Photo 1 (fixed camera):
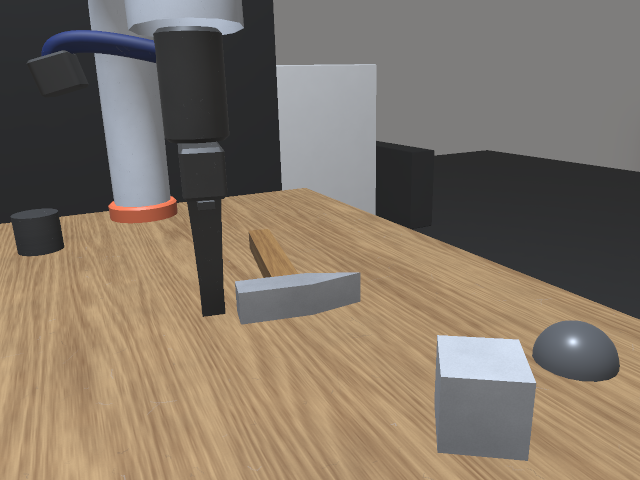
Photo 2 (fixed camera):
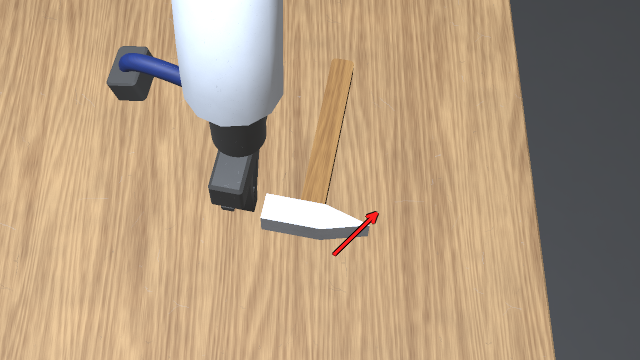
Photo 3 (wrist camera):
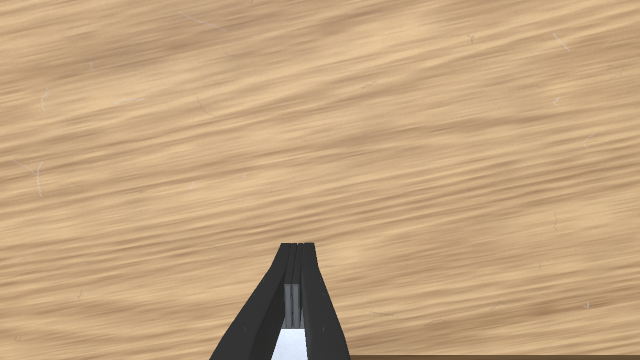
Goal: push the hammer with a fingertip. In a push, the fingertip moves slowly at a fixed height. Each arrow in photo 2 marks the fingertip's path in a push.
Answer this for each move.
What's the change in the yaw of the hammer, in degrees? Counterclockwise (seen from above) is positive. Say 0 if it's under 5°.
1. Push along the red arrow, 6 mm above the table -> 23
